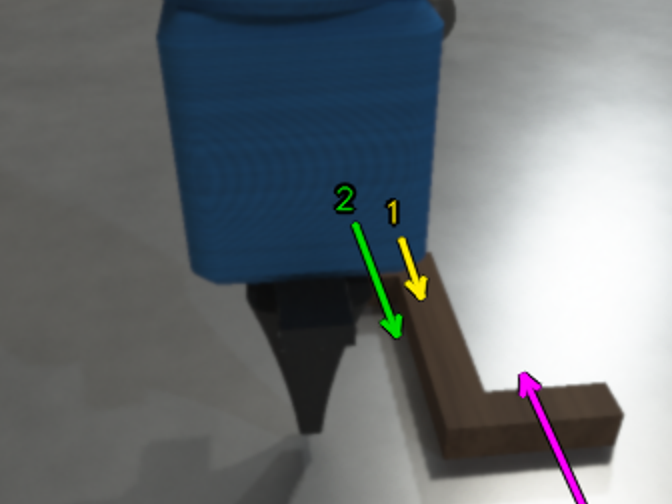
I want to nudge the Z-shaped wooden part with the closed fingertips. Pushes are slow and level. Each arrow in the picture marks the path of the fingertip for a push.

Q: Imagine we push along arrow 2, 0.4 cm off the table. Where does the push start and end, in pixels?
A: From (355, 225) to (396, 334)

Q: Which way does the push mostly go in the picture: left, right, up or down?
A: down

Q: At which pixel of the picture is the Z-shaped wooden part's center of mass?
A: (436, 343)

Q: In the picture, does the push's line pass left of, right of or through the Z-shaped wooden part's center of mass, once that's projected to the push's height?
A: Left of it

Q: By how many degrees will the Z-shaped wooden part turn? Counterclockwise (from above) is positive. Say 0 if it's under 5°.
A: 8
